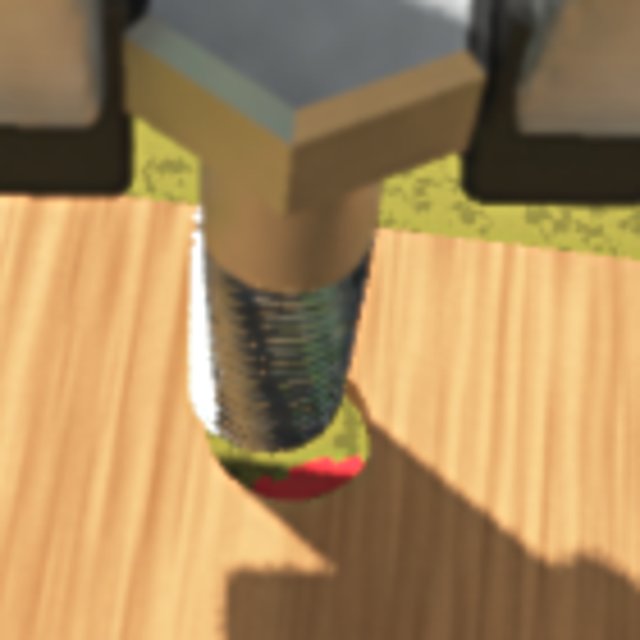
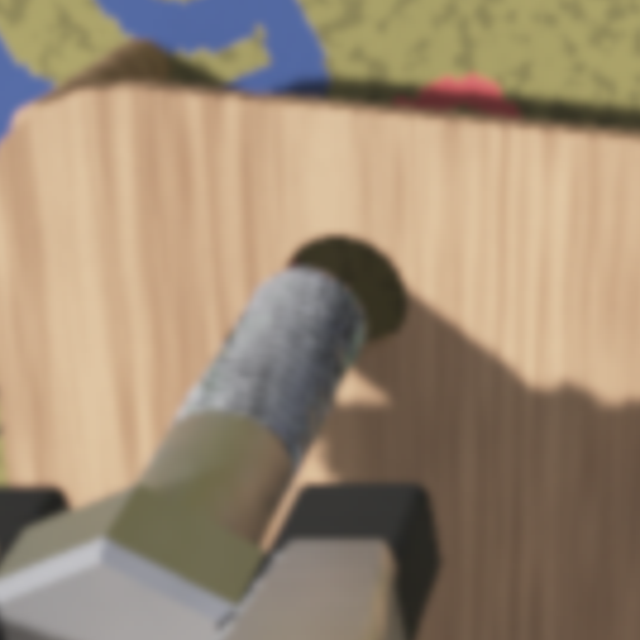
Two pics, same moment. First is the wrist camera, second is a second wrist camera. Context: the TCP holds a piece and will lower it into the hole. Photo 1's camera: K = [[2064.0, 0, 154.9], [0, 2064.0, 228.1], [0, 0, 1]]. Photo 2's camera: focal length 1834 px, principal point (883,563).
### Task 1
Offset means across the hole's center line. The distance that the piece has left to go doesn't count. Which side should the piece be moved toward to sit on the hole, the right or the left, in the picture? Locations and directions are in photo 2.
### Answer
right
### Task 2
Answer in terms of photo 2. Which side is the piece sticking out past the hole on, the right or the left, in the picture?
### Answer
left
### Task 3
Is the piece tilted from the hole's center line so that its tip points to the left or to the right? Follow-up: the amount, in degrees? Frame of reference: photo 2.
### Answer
1° right
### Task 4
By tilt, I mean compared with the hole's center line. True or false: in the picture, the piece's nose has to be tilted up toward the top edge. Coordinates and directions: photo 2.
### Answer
False
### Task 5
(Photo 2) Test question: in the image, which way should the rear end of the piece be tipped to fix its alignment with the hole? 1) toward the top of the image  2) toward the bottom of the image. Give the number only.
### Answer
1
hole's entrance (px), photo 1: (288,425)
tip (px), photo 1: (268,385)
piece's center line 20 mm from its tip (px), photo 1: (283,246)
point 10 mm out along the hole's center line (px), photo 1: (299,350)
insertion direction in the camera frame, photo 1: [-0.02, 0.55, 0.84]
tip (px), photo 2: (310,318)
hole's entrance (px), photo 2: (345,294)
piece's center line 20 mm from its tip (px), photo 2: (242,437)
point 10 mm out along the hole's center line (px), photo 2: (316,336)
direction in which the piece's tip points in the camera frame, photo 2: [0.00, -0.57, 0.82]
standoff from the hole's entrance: 0.0055 m
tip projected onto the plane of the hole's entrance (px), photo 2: (326,295)
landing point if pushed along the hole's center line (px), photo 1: (263,425)
